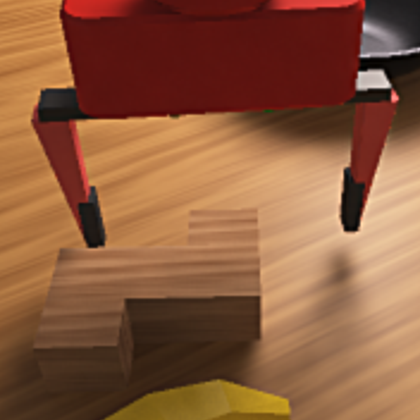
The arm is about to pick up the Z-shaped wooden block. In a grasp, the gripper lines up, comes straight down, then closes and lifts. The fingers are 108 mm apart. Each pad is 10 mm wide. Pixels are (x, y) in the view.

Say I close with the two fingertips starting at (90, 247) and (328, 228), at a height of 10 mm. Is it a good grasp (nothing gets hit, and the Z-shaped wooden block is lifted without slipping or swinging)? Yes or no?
Yes
